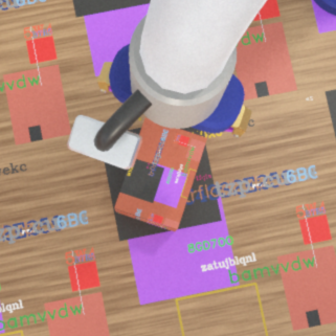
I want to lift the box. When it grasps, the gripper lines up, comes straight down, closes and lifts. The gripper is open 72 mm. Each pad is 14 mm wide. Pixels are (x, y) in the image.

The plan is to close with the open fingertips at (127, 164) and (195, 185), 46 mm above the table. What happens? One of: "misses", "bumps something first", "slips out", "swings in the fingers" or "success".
success
